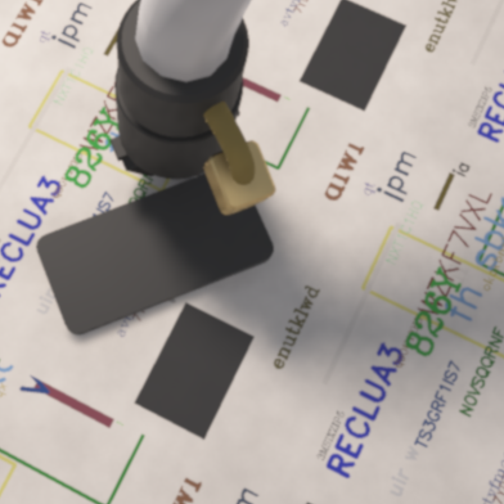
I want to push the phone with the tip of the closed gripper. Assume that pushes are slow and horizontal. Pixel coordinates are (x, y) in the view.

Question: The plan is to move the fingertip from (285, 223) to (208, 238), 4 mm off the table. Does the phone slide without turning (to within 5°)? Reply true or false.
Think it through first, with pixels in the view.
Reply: In the view, it goes mostly left.
The center of mass is at (154, 248).
The push's line passes through the center of mass.
Pushing left, through the center of mass, slides it with almost no turn.
Answer: true
